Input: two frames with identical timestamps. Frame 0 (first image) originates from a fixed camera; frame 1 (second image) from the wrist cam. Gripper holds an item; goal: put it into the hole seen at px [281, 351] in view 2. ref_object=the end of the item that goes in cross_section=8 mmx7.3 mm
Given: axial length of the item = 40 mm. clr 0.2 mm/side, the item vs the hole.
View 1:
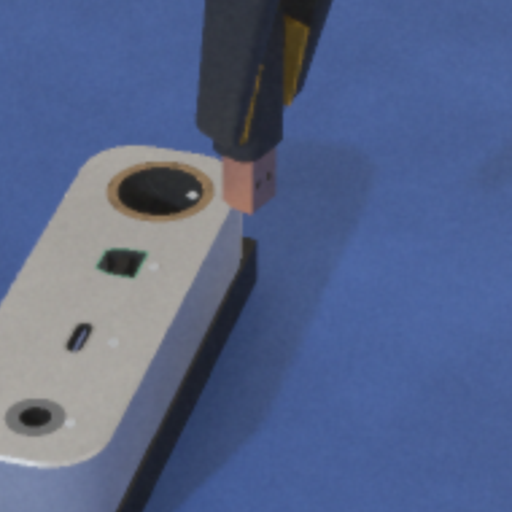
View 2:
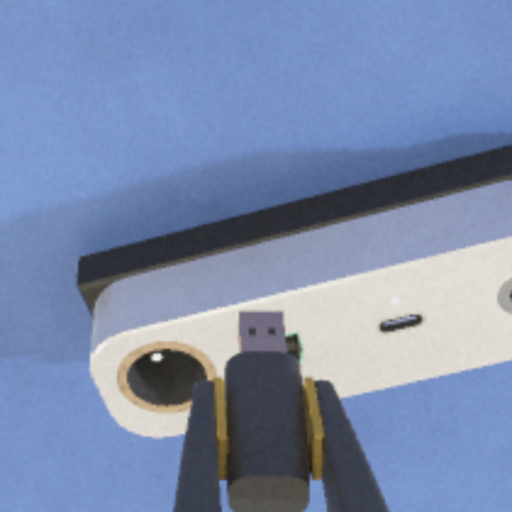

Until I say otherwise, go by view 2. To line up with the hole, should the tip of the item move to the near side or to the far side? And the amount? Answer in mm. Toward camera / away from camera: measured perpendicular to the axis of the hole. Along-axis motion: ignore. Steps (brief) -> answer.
View 2: tip at x=260, y=325, hole at x=281, y=351
View 1: tip at x=247, y=200, hole at x=121, y=262
Let g be the gap along the axis, d the offset away from view 2's camera, and s the offset to the right in view 2
s ≈ -3.6 mm
In view 2 it looks -5.1 mm out along the axis: 0.68 g + 0.73 d + 0.01 s = -5.1
In view 1 it looks 23.7 mm across the axis (right is positive): -0.87 d - 0.5 s = 23.7
Solving: g = 19.6 mm, d = -25.2 mm
Answer: 25.2 mm to the far side
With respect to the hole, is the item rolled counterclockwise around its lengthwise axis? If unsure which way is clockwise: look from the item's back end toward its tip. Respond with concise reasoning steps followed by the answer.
Across its tip, its midline runs from x=238, y=325 to x=282, y=325
Matched to the hole, that would run from x=238, y=330 to x=281, y=320
So it's rolled about 18° clockwise
Answer: no
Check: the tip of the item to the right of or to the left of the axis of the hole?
left
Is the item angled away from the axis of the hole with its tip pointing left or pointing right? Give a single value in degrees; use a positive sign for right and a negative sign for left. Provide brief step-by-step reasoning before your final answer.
Tip at x=260, y=325
30 mm back along its center line: x=266, y=448
If it were straight, that would be at x=270, y=448
The difference has a component of 4.4 px left
At about 6.2 px/mm, that's 4.4 / 6.2 = 0.7 mm
Its back end leans asin(0.7 / 30) = 1° that way, so its tip points right
Answer: 1
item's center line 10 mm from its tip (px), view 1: x=247, y=153
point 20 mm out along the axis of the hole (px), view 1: x=117, y=173
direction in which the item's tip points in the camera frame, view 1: [0.00, 0.75, 0.66]
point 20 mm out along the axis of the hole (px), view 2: x=288, y=421
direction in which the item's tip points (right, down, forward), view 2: [0.01, -0.67, 0.74]
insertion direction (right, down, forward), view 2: [-0.02, -0.67, 0.74]
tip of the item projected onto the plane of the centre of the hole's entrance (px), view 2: x=254, y=258
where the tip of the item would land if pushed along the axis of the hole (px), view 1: x=247, y=286
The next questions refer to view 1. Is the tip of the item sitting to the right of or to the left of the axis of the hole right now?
right
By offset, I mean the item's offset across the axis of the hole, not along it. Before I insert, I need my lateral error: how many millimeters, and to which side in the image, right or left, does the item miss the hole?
23.9 mm, right
